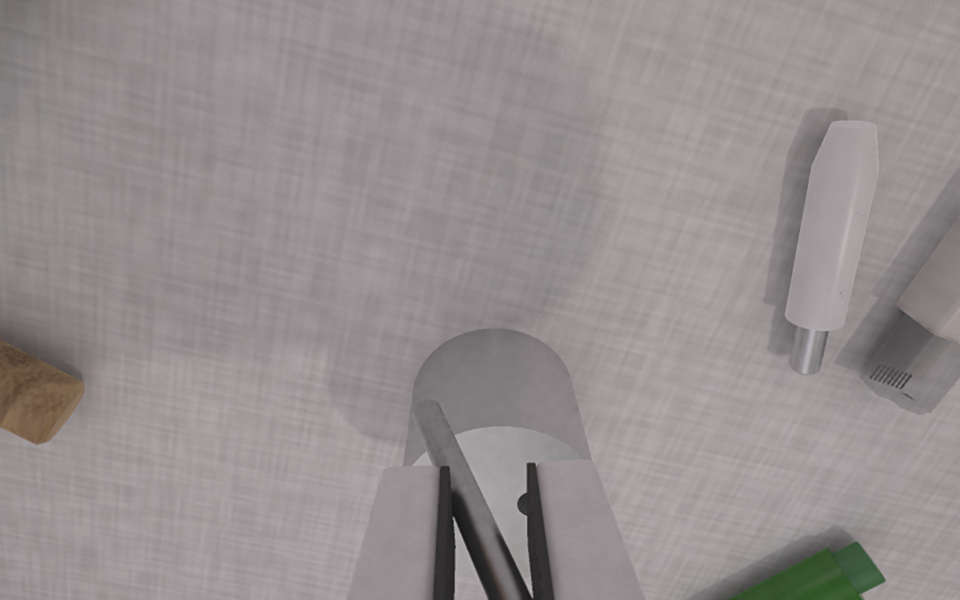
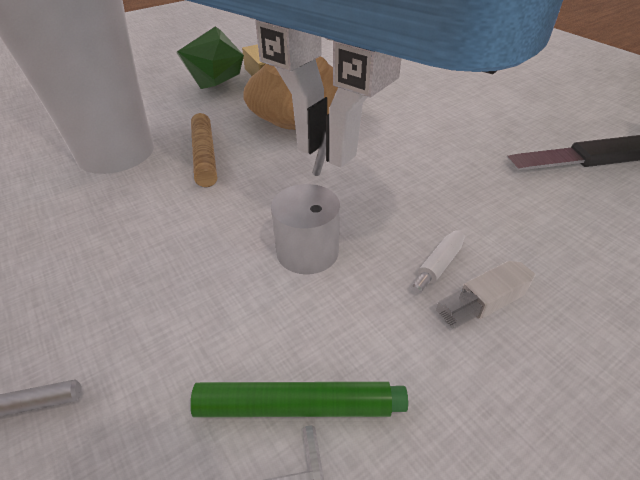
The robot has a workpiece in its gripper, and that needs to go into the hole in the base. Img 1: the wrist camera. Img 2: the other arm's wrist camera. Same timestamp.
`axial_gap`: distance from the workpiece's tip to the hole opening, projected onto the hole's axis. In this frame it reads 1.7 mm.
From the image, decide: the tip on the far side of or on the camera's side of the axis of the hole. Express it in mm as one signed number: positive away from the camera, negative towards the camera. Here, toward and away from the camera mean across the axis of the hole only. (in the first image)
-19.9
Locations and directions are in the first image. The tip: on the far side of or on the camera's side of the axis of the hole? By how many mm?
camera's side, 19.9 mm
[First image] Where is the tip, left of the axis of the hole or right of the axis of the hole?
left
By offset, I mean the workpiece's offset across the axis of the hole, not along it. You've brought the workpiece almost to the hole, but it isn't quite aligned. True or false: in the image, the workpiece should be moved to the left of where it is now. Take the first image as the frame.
False
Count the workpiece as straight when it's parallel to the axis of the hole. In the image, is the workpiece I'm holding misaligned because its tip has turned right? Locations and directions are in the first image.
No
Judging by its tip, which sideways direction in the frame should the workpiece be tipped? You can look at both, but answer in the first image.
Right
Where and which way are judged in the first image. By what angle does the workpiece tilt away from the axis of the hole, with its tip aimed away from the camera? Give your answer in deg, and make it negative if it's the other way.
-3.7
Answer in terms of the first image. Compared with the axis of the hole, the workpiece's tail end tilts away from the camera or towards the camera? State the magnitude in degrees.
away, 3.7°
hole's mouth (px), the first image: x=534, y=503
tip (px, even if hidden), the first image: x=425, y=409
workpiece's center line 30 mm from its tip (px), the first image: x=500, y=577
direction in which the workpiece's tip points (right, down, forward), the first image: [-0.32, -0.46, 0.83]
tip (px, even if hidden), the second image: x=316, y=173
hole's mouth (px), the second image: x=316, y=208
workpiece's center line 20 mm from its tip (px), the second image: x=324, y=145
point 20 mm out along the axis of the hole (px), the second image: x=315, y=173
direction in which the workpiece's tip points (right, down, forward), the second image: [-0.20, 0.50, 0.84]
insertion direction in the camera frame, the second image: [0.01, 0.71, 0.71]
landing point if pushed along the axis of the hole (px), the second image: x=316, y=176
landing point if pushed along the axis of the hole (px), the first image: x=426, y=402
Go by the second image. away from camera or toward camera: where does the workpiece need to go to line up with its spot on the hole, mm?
toward camera, 25.5 mm
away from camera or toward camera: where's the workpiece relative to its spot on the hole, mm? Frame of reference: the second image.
away from camera, 25.5 mm
